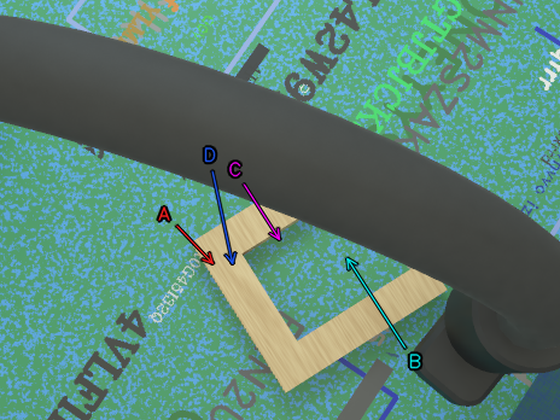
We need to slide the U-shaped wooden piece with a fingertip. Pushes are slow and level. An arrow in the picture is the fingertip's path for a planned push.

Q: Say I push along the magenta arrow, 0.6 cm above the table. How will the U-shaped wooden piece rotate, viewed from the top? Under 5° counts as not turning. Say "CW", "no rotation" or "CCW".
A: no rotation
